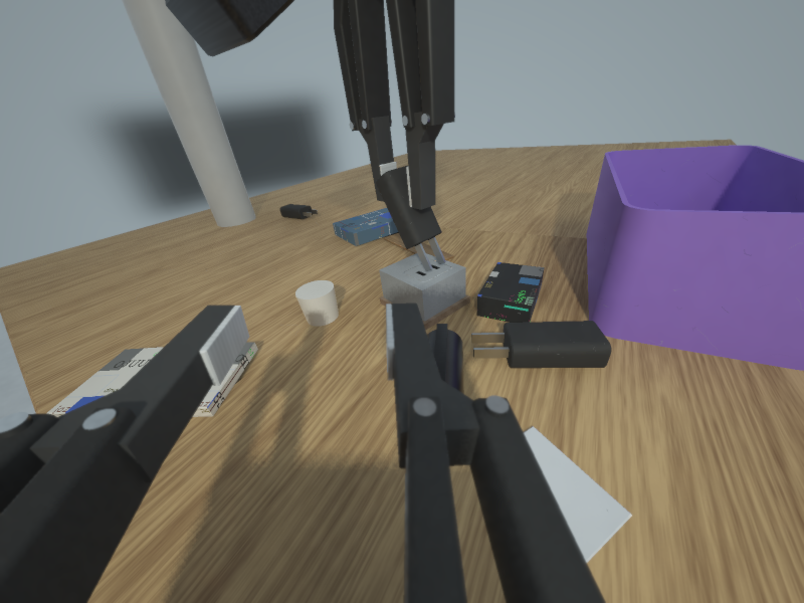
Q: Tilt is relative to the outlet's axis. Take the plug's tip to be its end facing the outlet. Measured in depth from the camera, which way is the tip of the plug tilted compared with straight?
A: Toward the camera
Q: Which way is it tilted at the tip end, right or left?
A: right
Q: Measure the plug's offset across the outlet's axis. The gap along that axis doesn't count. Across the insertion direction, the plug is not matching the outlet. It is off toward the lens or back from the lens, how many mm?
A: Toward the lens, 4.0 mm.
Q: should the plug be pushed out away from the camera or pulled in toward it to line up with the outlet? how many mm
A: pushed out away from the camera, 4.0 mm
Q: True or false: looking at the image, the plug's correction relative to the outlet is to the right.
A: False
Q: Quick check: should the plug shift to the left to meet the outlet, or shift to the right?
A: It should shift to the left.
